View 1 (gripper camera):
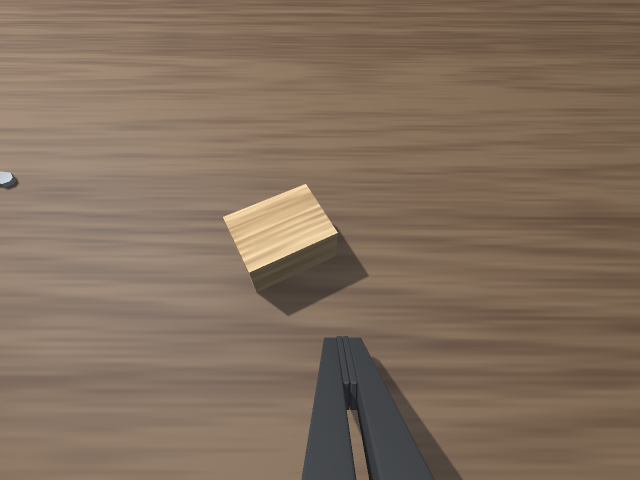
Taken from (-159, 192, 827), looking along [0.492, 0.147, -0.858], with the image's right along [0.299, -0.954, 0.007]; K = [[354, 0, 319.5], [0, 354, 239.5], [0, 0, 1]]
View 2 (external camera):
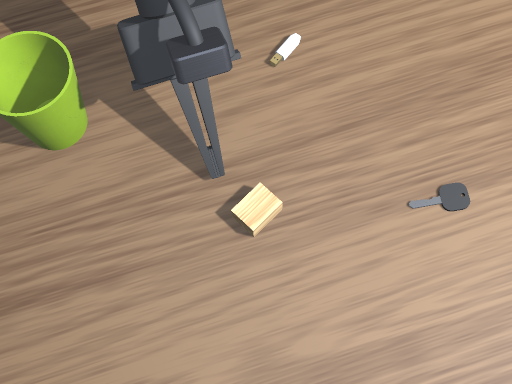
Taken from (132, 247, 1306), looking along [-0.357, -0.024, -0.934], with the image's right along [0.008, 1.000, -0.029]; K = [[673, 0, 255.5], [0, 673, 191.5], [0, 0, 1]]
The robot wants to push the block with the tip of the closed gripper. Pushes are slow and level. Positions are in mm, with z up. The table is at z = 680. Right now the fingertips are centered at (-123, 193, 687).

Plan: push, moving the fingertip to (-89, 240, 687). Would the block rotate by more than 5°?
Yes

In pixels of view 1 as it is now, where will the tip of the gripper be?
(261, 244)

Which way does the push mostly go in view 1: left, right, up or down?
up

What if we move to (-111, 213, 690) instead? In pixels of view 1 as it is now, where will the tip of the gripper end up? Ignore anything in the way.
(302, 303)

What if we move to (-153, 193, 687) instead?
(318, 432)

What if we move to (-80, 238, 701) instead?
(269, 213)

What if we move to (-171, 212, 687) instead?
(247, 472)

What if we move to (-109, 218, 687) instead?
(292, 298)

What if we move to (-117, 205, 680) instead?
(316, 328)
